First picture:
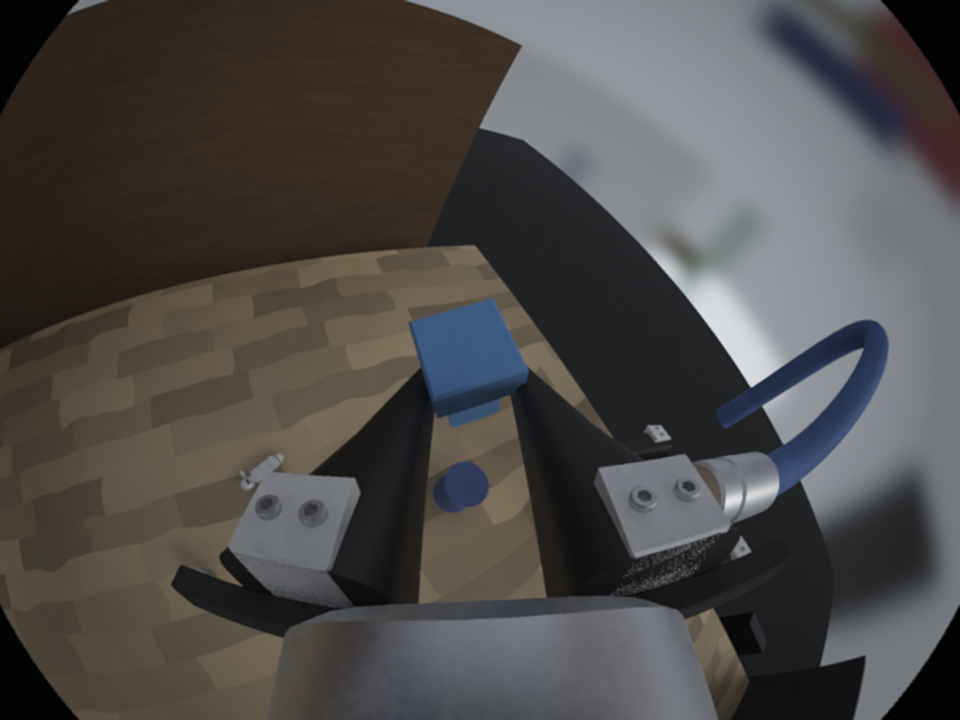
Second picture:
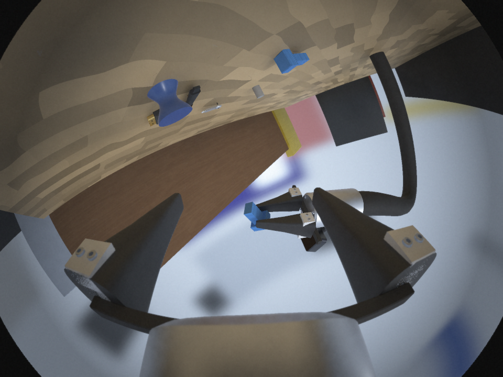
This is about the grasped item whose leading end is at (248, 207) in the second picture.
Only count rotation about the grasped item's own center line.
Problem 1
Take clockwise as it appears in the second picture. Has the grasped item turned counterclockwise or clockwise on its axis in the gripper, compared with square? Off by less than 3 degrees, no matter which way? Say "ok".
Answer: clockwise
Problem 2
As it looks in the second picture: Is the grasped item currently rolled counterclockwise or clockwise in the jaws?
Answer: clockwise
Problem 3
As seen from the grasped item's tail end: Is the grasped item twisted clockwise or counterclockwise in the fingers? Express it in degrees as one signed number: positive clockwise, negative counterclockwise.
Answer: -17.0
